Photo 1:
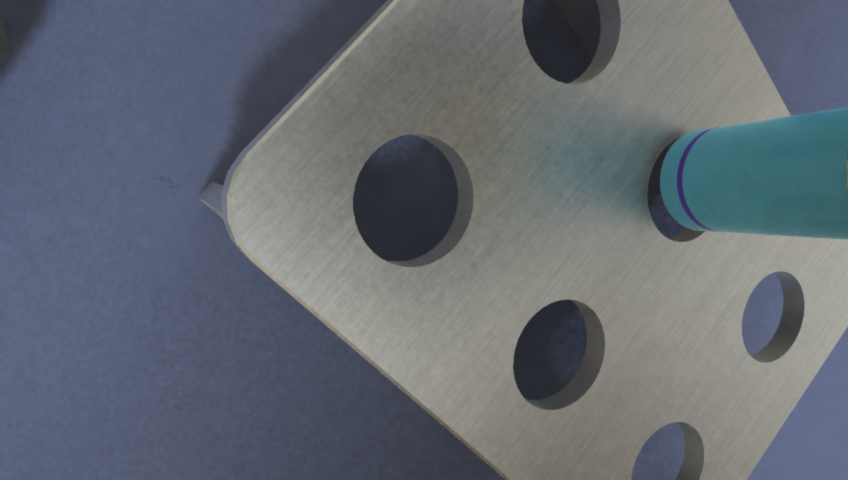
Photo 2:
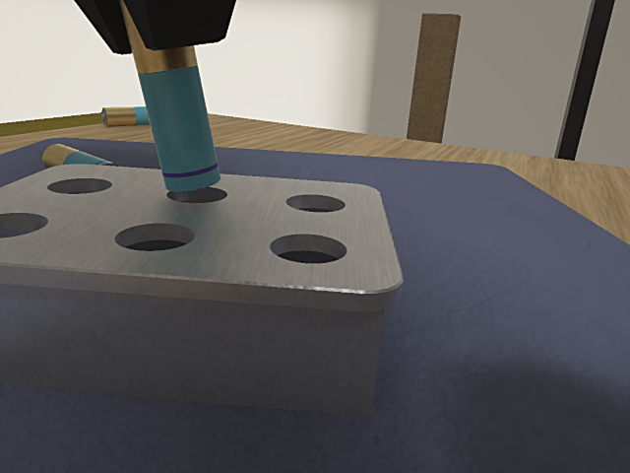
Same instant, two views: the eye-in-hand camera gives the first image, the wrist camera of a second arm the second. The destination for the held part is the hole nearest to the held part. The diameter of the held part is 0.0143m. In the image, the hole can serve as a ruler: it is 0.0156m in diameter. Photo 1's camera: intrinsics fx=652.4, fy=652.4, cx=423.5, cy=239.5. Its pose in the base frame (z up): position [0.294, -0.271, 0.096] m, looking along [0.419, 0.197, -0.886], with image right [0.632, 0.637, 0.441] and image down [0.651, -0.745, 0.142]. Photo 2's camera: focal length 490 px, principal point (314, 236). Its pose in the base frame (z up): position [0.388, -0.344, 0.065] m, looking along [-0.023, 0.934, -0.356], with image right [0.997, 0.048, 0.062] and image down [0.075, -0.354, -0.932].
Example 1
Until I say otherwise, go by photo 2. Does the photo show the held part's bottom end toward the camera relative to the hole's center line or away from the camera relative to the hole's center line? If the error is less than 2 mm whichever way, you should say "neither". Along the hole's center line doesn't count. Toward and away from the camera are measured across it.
neither
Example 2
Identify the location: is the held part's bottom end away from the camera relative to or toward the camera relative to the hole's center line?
Away
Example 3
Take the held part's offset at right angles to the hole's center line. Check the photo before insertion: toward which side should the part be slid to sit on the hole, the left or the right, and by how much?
The right, 1 mm
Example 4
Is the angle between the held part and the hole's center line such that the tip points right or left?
Right
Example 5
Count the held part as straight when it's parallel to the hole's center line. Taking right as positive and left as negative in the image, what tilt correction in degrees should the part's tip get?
-11°
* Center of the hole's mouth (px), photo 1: (687, 189)
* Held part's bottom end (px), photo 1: (700, 180)
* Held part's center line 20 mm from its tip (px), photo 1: (824, 175)
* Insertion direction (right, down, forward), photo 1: [-0.44, -0.14, 0.89]
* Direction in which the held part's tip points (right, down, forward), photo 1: [-0.29, -0.06, 0.95]
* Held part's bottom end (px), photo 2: (193, 184)
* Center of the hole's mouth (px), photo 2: (197, 194)
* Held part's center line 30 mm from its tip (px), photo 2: (166, 63)
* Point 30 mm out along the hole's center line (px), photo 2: (194, 73)
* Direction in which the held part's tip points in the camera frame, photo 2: [0.12, 0.91, 0.39]
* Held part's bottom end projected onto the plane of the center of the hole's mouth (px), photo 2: (194, 193)
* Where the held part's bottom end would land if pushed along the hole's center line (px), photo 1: (687, 179)
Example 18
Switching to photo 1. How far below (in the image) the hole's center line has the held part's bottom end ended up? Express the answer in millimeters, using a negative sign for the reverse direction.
-1
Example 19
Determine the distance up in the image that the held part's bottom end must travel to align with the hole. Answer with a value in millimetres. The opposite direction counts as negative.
-1
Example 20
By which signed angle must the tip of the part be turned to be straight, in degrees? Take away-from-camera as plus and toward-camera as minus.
-9°
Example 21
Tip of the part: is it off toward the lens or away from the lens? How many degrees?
Away from the lens, 9°
